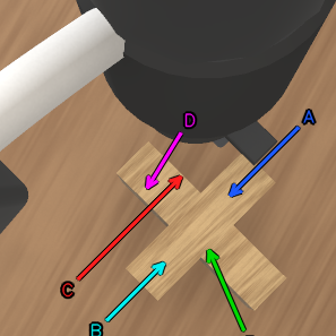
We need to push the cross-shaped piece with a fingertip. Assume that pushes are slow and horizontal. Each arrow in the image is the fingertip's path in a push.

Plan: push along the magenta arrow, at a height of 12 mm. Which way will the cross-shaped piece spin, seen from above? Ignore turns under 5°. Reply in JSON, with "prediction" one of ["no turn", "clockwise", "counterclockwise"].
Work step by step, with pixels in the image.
The push goes from (180, 133) to (147, 187).
In the image, it goes mostly down.
The center of mass is at (199, 227).
The push's line passes left of the center of mass.
Pushing down, left of the center of mass, turns it counterclockwise.
Answer: {"prediction": "counterclockwise"}
